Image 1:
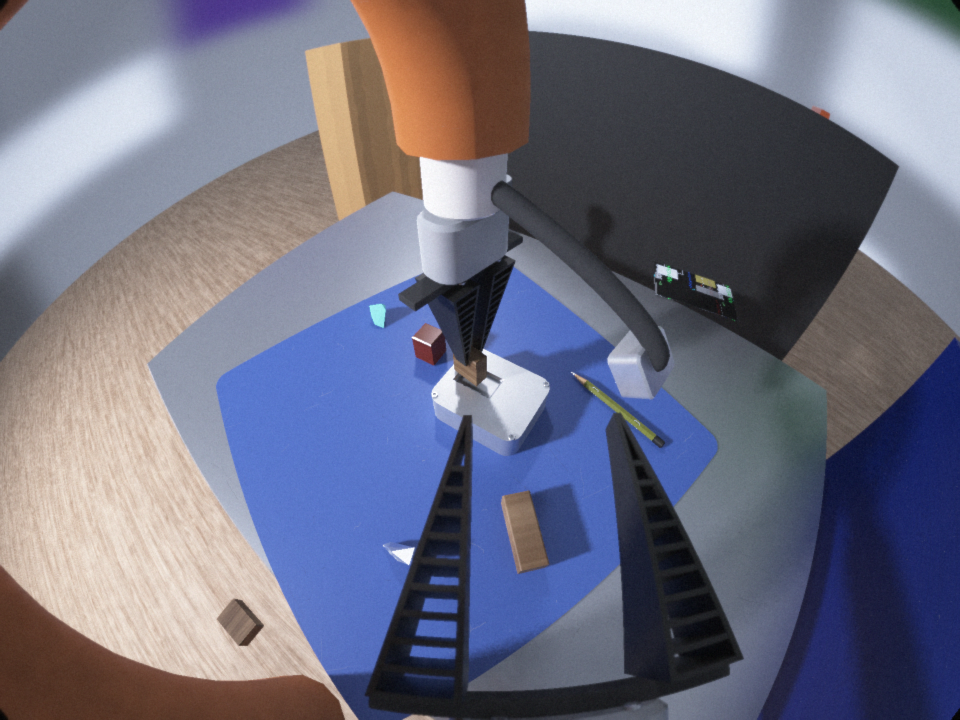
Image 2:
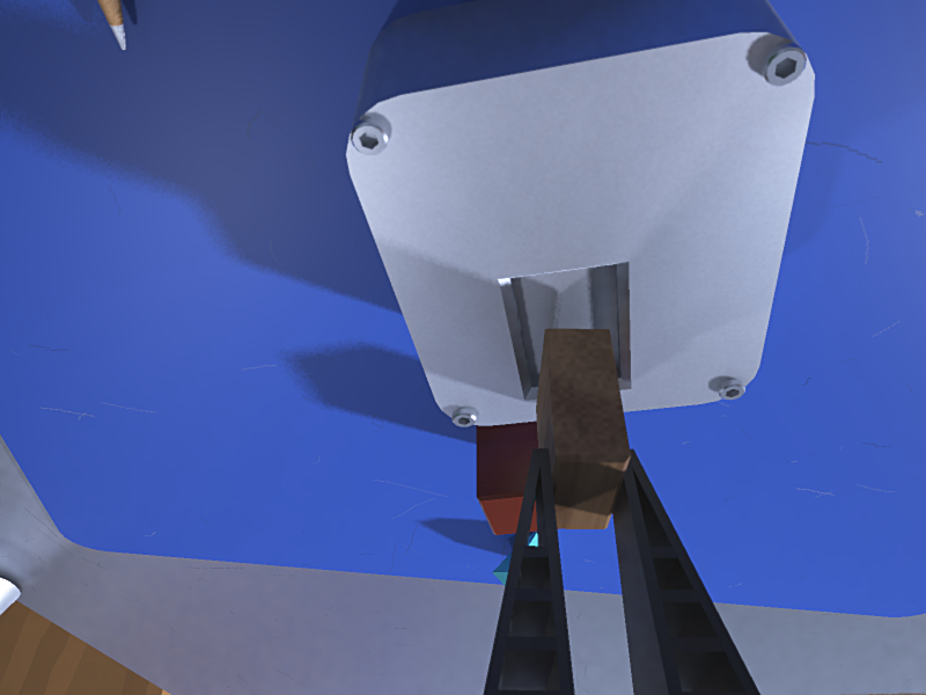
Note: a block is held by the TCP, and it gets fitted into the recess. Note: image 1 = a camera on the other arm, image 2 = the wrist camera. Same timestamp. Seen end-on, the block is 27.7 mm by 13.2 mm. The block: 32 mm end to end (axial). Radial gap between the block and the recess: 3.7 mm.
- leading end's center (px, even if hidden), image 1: (470, 374)
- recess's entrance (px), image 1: (478, 379)
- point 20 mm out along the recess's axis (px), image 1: (478, 365)
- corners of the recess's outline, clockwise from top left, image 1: (468, 363), (501, 380), (489, 396), (455, 378)
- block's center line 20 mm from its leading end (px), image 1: (469, 360)
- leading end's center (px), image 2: (569, 368)
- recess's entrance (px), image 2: (570, 338)
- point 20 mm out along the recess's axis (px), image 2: (580, 416)
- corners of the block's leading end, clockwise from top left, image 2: (549, 328), (603, 328), (587, 403), (540, 402)
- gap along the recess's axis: 0.3 mm
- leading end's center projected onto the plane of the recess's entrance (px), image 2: (569, 367)
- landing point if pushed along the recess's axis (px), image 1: (470, 374)
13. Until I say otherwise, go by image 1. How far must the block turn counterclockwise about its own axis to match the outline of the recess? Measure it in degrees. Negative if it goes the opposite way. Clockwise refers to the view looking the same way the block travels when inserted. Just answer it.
+10
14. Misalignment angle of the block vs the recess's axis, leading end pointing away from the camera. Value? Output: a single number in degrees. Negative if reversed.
0
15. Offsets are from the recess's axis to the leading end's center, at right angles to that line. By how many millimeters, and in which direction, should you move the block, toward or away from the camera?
6.0 mm toward the camera
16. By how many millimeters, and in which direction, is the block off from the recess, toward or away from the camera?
6.0 mm away from the camera
